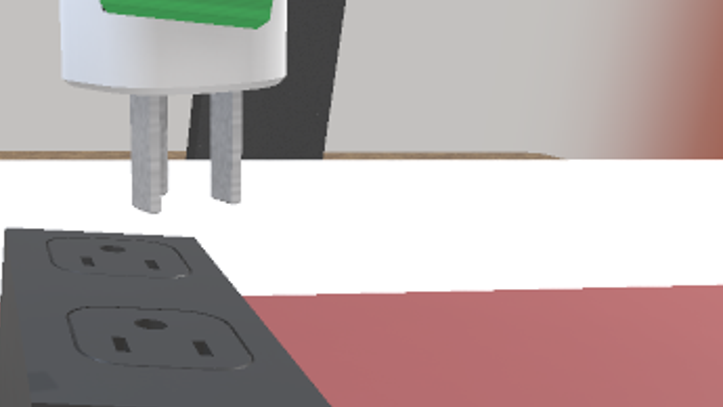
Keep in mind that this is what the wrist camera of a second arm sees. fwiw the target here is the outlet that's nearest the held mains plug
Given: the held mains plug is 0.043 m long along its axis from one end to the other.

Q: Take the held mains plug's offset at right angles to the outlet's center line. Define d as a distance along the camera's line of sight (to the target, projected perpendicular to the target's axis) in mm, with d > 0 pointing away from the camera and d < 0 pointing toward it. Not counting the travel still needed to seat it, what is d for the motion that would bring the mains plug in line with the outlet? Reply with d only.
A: 6

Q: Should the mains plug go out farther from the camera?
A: Yes

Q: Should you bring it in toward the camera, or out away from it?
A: Out away from it

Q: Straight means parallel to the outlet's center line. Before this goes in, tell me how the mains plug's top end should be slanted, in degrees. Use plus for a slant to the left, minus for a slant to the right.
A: -7°

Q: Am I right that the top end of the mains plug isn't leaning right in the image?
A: Yes
